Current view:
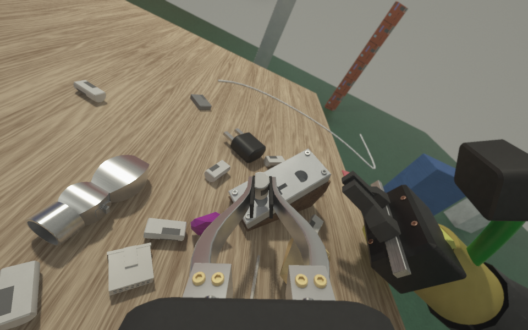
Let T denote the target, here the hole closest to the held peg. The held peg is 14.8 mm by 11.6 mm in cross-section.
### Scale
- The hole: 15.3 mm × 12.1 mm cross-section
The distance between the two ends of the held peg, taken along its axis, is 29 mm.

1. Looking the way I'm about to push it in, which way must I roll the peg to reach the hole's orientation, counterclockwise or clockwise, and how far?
Counterclockwise, 32°.
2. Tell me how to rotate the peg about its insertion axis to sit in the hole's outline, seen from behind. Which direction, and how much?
Counterclockwise, 32 degrees
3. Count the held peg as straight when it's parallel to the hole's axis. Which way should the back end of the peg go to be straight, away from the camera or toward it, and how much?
Away from the camera, 6 degrees.
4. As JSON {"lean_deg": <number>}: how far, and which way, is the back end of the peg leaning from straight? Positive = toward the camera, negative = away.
{"lean_deg": 6}
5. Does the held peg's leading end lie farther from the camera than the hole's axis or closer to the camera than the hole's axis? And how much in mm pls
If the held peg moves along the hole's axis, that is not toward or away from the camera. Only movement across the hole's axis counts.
farther, 1.3 mm
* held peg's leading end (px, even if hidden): (260, 192)
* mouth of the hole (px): (259, 199)
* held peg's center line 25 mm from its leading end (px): (260, 181)
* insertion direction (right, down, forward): [0.04, 0.53, 0.85]
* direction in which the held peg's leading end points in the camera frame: [-0.02, 0.45, 0.89]
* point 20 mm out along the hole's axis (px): (258, 190)
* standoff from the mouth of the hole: 14.1 mm
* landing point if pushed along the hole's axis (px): (261, 198)
